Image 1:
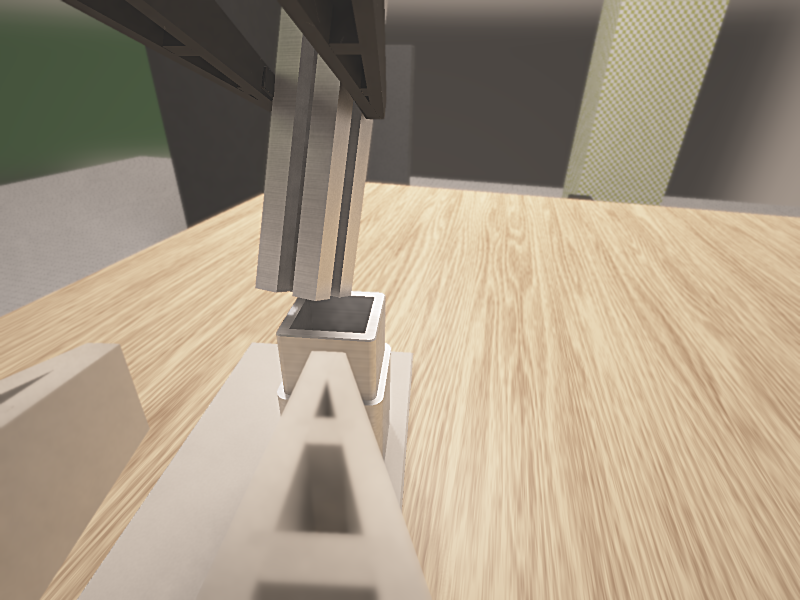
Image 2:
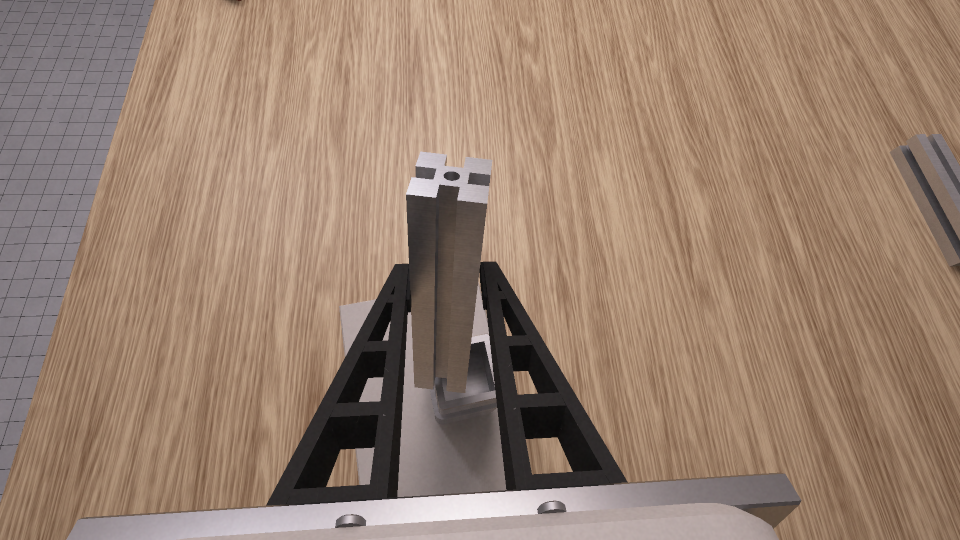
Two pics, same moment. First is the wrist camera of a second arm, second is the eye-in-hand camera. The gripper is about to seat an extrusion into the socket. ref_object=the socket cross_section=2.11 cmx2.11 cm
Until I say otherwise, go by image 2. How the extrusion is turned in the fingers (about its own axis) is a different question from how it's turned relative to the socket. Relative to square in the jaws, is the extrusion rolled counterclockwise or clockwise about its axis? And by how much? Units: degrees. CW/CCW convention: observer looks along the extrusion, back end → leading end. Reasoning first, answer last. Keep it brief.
Across its leading end, its midline runs from (418, 365) to (467, 371)
Square in the fingers, that would run from (418, 368) to (467, 367)
So it's rolled about 9° clockwise
Final answer: 9° clockwise
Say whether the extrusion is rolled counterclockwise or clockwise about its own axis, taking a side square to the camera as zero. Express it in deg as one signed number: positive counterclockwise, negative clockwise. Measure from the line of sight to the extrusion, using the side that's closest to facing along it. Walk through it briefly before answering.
Across its leading end, its midline runs from (418, 365) to (467, 371)
Square to the camera, that would run from (418, 367) to (467, 368)
So it's rolled about 6° clockwise
Final answer: -6
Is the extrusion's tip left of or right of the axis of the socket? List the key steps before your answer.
Leading end at (443, 368), socket at (465, 370)
Gap along the axis ≈ 5.0 mm
Pushed straight in, it lands at (443, 370)
Its miss has a component of 22.1 px left
Scale that way ≈ 2.4 px/mm
Offset = 22.1 / 2.4 = 9.2 mm
Final answer: Left
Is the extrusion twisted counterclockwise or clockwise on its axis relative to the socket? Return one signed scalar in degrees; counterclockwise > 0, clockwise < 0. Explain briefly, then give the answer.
Across its leading end, its midline runs from (418, 365) to (467, 371)
Matched to the socket, that would run from (418, 372) to (467, 364)
So it's rolled about 19° clockwise
Final answer: -19
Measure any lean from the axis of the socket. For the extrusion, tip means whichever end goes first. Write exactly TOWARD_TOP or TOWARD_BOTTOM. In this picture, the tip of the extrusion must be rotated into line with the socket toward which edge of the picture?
TOWARD_TOP
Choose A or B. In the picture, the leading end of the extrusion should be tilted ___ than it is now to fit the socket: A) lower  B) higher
B
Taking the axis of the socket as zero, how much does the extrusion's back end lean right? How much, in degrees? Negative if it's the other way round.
0
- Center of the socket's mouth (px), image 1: (335, 311)
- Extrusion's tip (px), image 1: (305, 292)
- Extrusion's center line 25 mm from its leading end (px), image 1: (314, 206)
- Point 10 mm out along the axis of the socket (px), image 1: (333, 281)
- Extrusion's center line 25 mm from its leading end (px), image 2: (445, 331)
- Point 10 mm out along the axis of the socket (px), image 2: (466, 365)
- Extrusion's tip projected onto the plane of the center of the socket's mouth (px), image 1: (306, 306)
